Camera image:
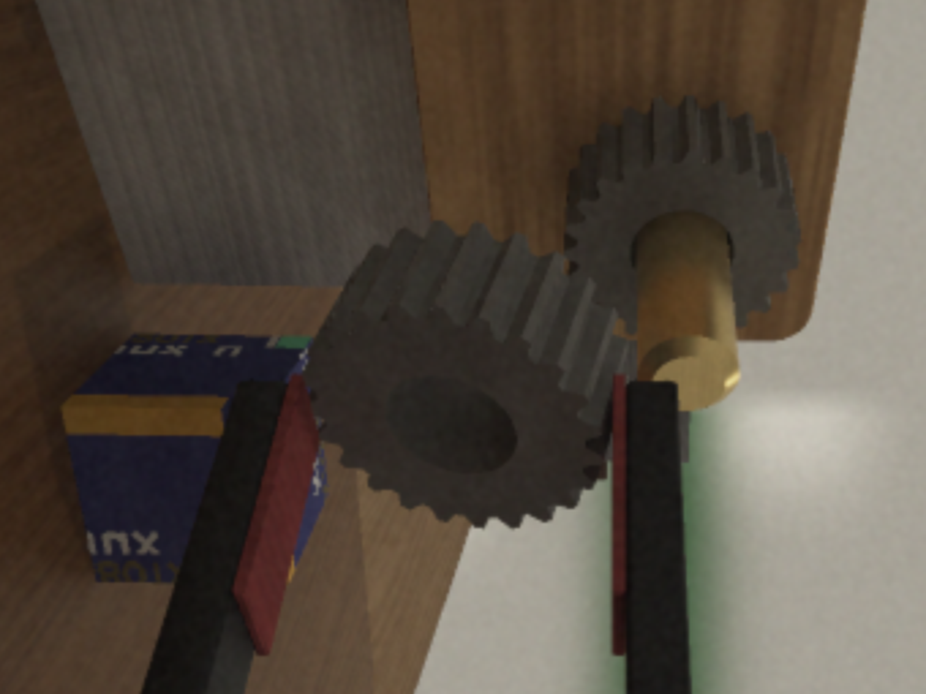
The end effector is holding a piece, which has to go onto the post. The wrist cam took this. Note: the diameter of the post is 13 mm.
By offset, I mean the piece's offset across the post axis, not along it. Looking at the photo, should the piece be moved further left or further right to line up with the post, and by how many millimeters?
Further right, 24.3 mm
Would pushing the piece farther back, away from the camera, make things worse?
No
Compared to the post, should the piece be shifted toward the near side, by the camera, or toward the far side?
Toward the far side, 12.1 mm.
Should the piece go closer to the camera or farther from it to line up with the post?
Farther
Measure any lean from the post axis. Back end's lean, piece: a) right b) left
b
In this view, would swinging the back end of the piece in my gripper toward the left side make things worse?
Yes
